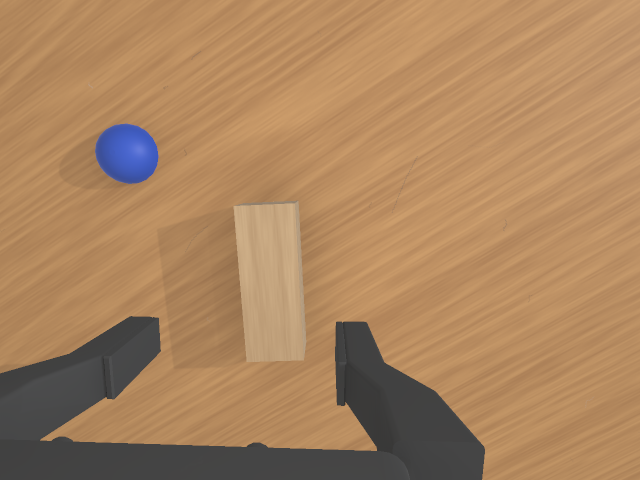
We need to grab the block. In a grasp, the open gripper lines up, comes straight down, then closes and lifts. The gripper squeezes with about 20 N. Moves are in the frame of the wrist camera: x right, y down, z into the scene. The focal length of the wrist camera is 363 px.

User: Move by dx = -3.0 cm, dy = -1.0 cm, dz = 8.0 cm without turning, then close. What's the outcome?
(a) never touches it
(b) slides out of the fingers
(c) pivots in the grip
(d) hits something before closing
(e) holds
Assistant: d

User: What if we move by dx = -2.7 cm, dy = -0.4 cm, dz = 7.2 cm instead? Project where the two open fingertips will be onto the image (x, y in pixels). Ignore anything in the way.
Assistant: (167, 293) and (281, 296)

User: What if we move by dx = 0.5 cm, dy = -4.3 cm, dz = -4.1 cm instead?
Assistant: (108, 205) and (361, 209)

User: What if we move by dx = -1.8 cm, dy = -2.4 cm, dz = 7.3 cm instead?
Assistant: (185, 258) and (298, 260)

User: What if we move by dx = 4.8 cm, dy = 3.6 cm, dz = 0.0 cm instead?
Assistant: (291, 432) and (467, 438)
